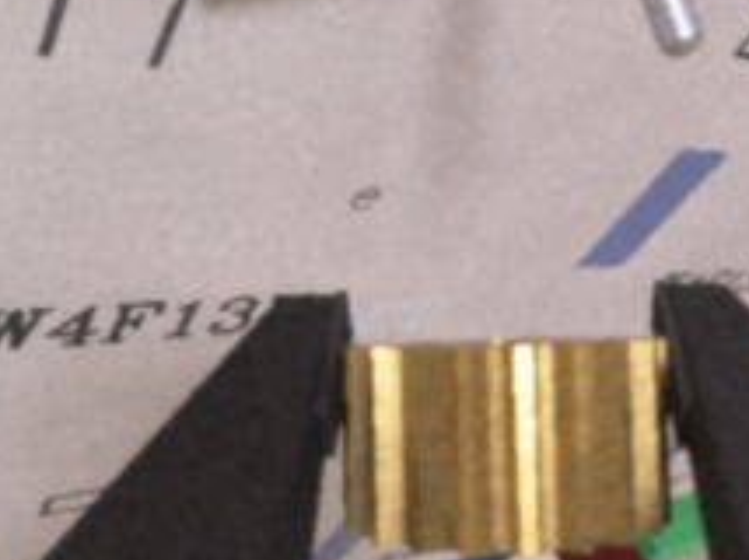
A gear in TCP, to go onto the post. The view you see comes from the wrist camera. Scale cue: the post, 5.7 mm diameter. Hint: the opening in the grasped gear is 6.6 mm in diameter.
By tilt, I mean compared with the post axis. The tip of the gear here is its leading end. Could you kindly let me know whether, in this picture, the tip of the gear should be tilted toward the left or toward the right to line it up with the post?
The tip should be tilted toward the left.
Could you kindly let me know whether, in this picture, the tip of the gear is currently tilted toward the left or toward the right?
The tip is tilted toward the right.
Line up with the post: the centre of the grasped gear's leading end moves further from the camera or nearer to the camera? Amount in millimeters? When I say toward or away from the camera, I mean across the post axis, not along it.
19.7 mm further
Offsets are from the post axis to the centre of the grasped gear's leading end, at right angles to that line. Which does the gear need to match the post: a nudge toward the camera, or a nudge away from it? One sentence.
It needs a nudge away from the camera.
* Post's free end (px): (685, 51)
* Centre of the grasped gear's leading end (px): (501, 342)
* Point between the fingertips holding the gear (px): (500, 306)
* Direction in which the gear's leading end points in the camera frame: [-0.03, -1.00, 0.04]
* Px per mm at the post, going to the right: 8.5
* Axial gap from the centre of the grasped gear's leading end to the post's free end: 26.2 mm
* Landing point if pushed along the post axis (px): (422, 110)
